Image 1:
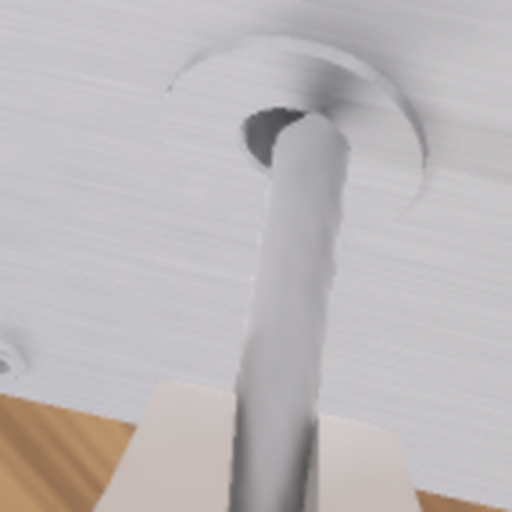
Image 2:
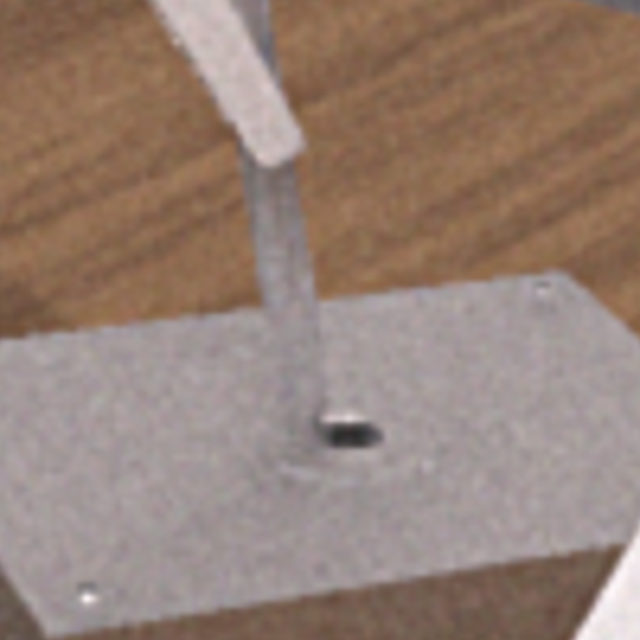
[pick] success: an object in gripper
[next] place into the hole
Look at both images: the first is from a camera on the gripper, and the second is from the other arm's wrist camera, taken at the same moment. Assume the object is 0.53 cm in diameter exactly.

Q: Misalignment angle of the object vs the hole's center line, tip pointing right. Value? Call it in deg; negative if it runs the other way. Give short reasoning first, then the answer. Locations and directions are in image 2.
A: Tip at (310, 426)
30 mm back along its center line: (264, 149)
If it were straight, that would be at (321, 152)
The difference has a component of 56.7 px left
At about 10.26 px/mm, that's 56.7 / 10.26 = 5.5 mm
Its back end leans asin(5.5 / 30) = 11° that way, so its tip points right
So: 11
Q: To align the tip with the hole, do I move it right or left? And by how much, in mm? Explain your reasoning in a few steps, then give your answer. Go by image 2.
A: Tip at (310, 426), hole at (349, 431)
Gap along the axis ≈ 0.3 mm
Pushed straight in, it lands at (310, 429)
Its miss has a component of 38.9 px left
Scale that way ≈ 9.86 px/mm
Offset = 38.9 / 9.86 = 3.9 mm
So: Right, 3.9 mm
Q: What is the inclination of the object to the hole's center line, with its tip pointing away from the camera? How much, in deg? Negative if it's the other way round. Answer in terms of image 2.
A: -3
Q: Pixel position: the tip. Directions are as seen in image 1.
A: (316, 121)
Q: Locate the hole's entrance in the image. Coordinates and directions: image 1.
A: (290, 147)
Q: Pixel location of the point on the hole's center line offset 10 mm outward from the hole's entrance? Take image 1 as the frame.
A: (259, 248)
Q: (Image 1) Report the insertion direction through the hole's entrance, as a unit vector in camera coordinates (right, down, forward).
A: [0.25, -0.78, 0.58]
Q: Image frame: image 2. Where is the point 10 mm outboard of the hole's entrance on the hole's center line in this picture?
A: (353, 342)
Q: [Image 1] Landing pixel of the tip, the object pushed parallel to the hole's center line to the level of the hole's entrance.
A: (317, 118)
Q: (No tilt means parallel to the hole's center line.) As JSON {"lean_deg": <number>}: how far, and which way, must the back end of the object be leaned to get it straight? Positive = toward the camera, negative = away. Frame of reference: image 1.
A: {"lean_deg": -10}
